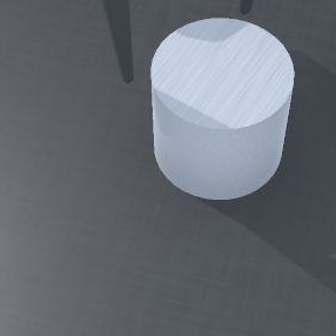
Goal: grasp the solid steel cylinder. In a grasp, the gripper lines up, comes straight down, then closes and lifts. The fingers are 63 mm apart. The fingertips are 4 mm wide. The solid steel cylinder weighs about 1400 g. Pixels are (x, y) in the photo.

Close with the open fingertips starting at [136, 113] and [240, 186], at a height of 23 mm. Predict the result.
It slips out as the fingers close.
